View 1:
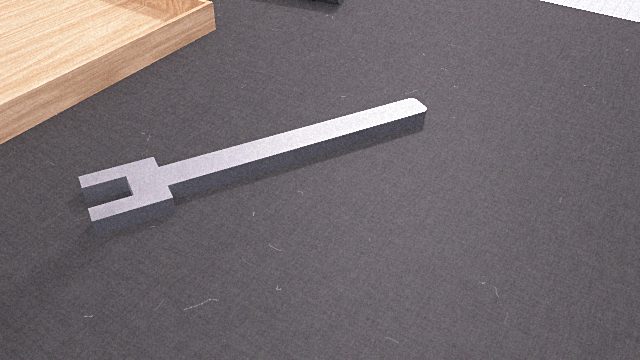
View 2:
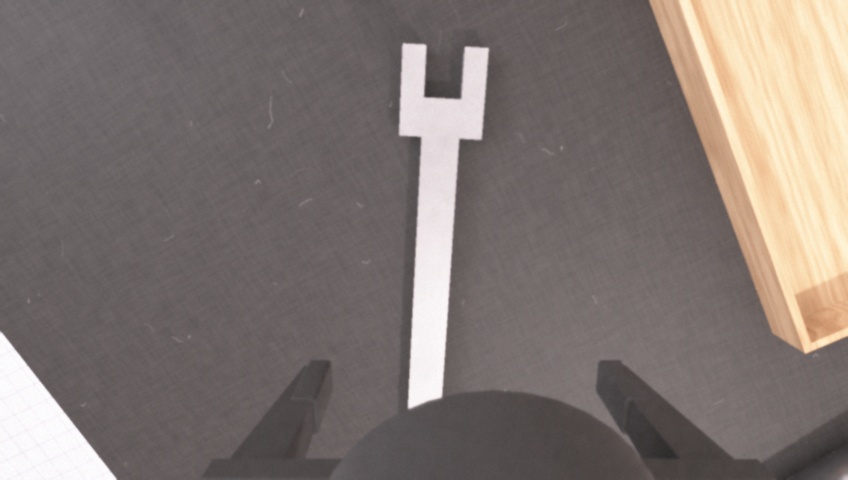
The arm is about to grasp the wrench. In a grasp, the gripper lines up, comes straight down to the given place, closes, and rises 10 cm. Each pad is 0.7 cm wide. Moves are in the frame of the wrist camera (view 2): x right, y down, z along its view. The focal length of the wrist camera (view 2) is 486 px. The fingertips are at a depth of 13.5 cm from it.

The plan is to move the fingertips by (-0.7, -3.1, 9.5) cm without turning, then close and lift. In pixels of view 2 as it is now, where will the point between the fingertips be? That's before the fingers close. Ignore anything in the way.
(431, 254)

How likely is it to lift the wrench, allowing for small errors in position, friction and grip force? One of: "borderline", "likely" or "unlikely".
unlikely

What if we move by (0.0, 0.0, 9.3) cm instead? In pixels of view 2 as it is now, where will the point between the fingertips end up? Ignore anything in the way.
(447, 320)

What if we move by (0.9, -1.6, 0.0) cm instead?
(496, 317)
